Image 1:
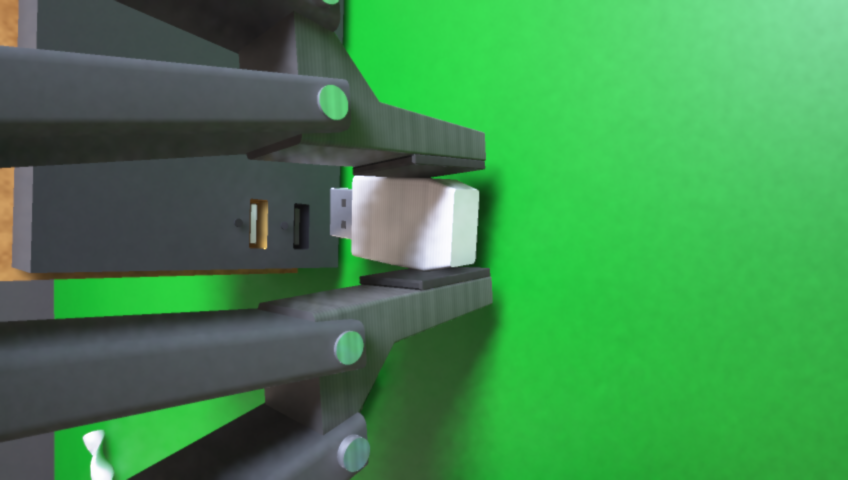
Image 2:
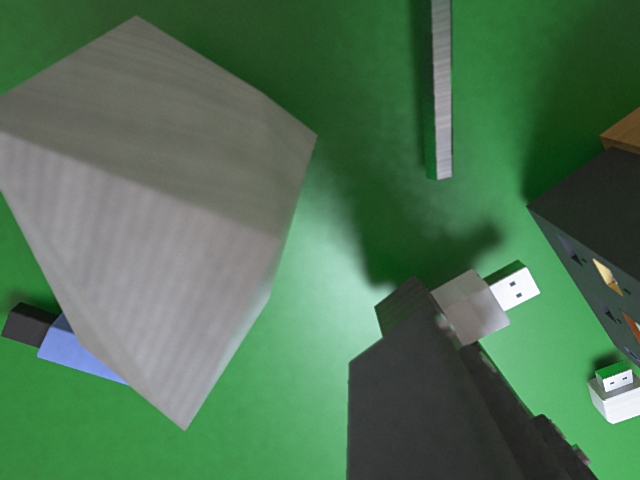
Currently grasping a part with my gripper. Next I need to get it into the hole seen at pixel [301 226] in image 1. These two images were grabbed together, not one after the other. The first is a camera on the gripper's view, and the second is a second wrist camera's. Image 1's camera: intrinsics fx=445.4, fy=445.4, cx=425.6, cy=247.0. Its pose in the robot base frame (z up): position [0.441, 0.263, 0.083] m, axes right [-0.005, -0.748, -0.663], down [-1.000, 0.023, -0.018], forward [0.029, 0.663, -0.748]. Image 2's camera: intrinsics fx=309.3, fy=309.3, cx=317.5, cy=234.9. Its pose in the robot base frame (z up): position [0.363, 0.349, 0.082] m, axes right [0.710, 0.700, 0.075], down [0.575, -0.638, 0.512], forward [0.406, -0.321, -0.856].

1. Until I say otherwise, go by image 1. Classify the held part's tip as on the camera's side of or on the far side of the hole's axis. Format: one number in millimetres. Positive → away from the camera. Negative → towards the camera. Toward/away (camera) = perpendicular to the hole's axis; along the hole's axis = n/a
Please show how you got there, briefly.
Image 1: leading end at [337, 211], hole at [301, 226]
Image 2: leading end at [529, 275], hole at [570, 250]
Let g be the gap along the axis, d the offset away from image 1's camera, and s the offset downward in image 1
s ≈ -3.4 mm
In image 1 it looks 9.0 mm out along the axis: 0.54 g + 0.84 d + 0.02 s = 9.0
In image 2 it looks 12.5 mm out along the axis: 0.98 g + 0.14 d - 0.14 s = 12.5
Solving: g = 11.8 mm, d = 3.2 mm
Final answer: 3.2
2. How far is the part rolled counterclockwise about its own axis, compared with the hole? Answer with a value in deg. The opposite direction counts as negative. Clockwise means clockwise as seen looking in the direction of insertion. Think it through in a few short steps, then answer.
Across its leading end, its midline runs from [336, 235] to [337, 188]
Matched to the hole, that would run from [334, 235] to [339, 188]
So it's rolled about 6° counterclockwise
Final answer: 6
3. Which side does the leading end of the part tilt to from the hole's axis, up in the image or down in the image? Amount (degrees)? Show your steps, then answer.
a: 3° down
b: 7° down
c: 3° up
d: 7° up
Leading end at [337, 211]
30 mm back along its center line: [423, 222]
If it were straight, that would be at [424, 205]
The difference has a component of 16.6 px down in the image
At about 4.74 px/mm, that's 16.6 / 4.74 = 3.5 mm
Its rear end leans asin(3.5 / 30) = 7° that way, so its leading end points up in the image
Final answer: d
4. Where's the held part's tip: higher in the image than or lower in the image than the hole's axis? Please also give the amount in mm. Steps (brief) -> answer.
Leading end at [337, 211], hole at [301, 226]
Gap along the axis ≈ 11.8 mm
Pushed straight in, it lands at [310, 213]
Its miss has a component of 12.4 px up in the image
Scale that way ≈ 3.69 px/mm
Offset = 12.4 / 3.69 = 3.4 mm
Final answer: higher, 3.4 mm
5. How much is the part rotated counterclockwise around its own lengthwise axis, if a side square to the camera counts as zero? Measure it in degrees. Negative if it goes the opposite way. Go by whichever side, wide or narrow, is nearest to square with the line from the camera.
7
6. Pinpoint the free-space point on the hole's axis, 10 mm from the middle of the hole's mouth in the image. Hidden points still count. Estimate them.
[323, 225]
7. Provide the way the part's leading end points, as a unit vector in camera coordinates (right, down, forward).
[-0.74, -0.13, 0.66]
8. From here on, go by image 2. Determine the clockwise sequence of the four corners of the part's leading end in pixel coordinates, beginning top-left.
[517, 258], [527, 266], [541, 293], [531, 284]
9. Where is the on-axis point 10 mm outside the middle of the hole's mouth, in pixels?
[536, 271]
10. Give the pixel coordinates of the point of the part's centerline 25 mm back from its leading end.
[454, 315]
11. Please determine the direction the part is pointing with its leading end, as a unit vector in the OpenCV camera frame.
[0.80, -0.54, -0.25]
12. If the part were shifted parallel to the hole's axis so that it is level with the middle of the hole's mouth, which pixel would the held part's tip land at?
[567, 252]
